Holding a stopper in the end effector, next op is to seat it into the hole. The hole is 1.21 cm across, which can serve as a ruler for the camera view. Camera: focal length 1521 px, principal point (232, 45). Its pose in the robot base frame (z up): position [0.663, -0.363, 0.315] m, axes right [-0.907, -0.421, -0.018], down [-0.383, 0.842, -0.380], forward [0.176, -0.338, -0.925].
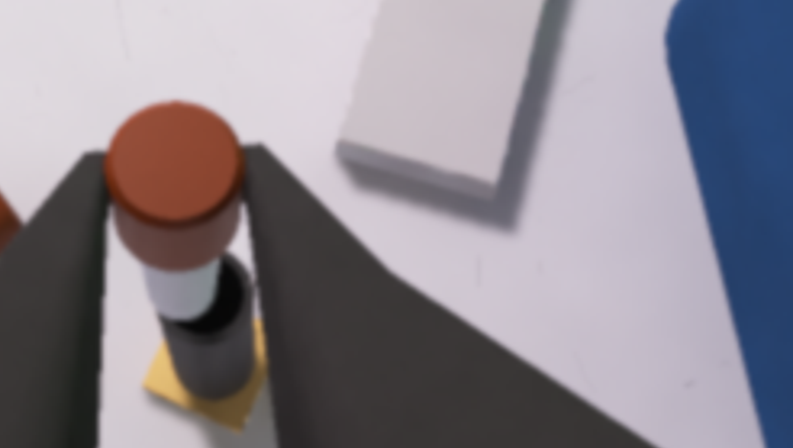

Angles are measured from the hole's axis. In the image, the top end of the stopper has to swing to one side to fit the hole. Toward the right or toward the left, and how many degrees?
Toward the left, 2°

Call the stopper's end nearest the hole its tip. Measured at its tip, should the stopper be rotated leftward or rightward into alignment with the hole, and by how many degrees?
Rightward, 2°

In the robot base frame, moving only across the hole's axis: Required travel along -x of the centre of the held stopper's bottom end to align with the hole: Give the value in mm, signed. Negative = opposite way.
2.0

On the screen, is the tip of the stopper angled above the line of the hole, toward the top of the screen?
No

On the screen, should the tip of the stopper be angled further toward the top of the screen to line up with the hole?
Yes

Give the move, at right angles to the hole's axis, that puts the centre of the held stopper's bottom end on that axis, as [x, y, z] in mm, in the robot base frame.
[-2.0, -2.5, 0.0]

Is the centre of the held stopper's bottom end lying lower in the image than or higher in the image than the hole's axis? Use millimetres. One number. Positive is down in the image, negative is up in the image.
1.4

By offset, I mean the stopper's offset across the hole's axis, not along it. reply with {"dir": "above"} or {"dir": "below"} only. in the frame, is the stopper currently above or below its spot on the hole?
{"dir": "below"}

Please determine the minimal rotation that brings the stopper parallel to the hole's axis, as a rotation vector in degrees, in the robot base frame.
[-5, 0, 0]
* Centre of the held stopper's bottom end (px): (180, 286)
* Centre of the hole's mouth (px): (203, 294)
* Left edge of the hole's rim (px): (163, 294)
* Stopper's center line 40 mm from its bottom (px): (175, 181)
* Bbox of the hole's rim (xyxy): [163, 254, 244, 335]
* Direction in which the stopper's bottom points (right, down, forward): [-0.02, 0.45, 0.89]

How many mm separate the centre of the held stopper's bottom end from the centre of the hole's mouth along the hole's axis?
Hard to tell from nearly end-on: probably 0 to 19 mm. A side view would help.
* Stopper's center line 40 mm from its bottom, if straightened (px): (163, 206)
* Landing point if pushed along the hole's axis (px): (184, 304)
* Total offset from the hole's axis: 3.2 mm
